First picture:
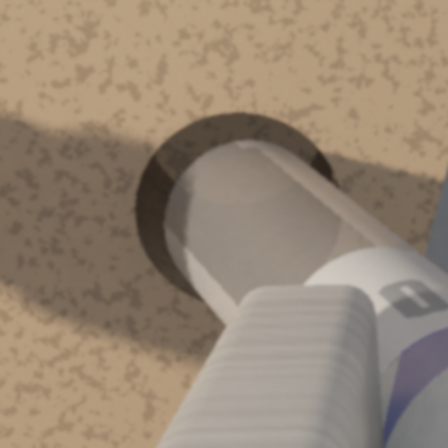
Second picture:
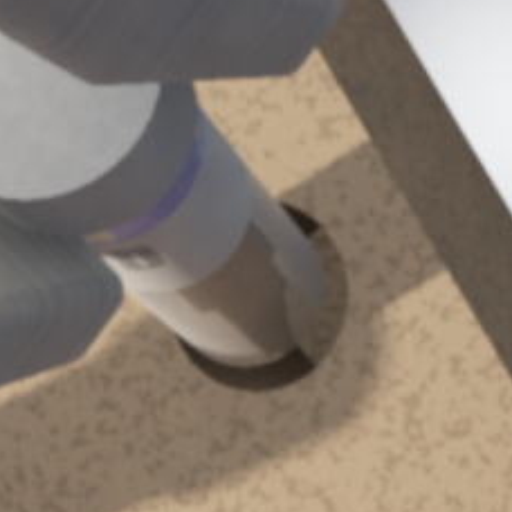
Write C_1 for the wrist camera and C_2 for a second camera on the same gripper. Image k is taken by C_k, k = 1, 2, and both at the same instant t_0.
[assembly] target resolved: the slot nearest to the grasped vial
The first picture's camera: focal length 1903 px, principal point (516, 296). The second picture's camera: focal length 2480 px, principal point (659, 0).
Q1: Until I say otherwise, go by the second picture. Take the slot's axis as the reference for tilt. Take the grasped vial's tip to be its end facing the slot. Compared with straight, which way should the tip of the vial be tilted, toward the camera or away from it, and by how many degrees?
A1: Toward the camera, 9°
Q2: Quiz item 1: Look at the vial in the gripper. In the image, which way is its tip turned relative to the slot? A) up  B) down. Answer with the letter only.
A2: B
